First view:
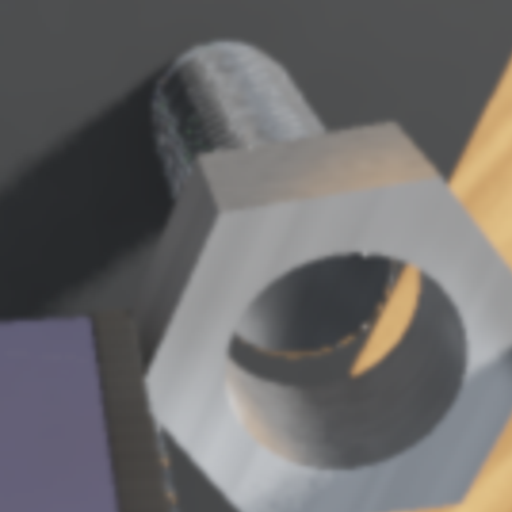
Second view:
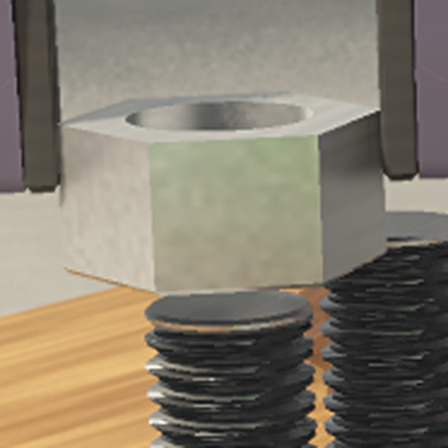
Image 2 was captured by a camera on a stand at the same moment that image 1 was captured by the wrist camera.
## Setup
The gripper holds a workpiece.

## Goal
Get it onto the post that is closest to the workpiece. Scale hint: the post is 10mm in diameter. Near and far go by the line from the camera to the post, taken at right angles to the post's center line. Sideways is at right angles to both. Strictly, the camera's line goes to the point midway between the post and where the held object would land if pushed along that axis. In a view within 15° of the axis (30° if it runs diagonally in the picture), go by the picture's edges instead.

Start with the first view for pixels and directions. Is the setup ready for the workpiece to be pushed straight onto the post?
Yes. It's lined up and straight, so guide it straight on.
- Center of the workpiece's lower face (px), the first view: (309, 290)
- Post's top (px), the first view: (301, 273)
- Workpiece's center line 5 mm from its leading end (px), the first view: (330, 332)
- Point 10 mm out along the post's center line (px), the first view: (342, 357)
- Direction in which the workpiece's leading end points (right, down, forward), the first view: [0.02, -0.40, 0.92]
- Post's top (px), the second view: (228, 303)
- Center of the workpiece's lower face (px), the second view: (226, 264)
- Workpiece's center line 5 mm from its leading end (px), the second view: (222, 177)
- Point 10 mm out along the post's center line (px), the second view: (220, 129)
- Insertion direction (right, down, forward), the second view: [0.02, 0.96, 0.29]
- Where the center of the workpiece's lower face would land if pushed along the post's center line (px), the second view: (227, 303)
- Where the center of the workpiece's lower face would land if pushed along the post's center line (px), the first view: (301, 273)
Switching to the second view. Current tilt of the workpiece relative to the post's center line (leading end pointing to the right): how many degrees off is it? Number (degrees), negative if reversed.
0
